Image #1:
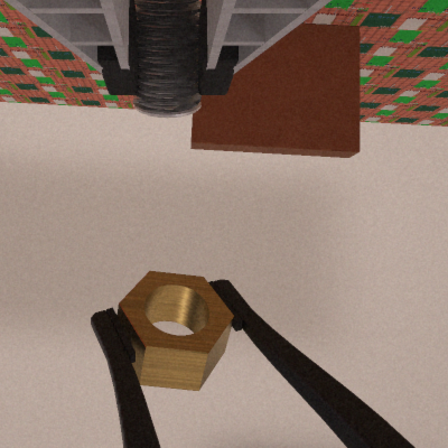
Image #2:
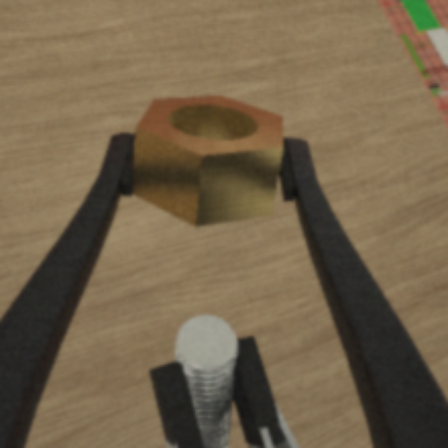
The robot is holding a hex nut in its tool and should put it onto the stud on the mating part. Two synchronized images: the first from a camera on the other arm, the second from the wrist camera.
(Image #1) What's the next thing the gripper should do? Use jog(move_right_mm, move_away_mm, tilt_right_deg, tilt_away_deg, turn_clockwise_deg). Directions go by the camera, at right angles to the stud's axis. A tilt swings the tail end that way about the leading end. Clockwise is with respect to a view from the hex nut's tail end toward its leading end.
jog(-3.1, 3.8, 8, -9, 0)
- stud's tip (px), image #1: (167, 106)
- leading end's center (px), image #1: (177, 308)
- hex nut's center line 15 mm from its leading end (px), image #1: (170, 341)
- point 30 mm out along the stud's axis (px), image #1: (167, 200)
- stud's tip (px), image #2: (206, 340)
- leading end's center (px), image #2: (206, 185)
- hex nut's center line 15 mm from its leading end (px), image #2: (212, 129)
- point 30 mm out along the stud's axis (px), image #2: (208, 274)
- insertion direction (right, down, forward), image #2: [-0.02, 0.85, 0.52]
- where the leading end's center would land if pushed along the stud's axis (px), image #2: (201, 353)
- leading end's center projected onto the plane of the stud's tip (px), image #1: (178, 111)
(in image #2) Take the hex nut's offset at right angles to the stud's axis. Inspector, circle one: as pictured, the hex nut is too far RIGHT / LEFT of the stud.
Left
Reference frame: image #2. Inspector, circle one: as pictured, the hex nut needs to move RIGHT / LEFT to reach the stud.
Right
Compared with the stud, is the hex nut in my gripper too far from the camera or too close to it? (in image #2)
It's too close to the camera.
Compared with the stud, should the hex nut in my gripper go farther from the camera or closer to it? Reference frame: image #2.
It should go farther from the camera.
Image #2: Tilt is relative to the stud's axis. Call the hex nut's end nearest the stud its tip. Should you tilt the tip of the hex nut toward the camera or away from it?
away
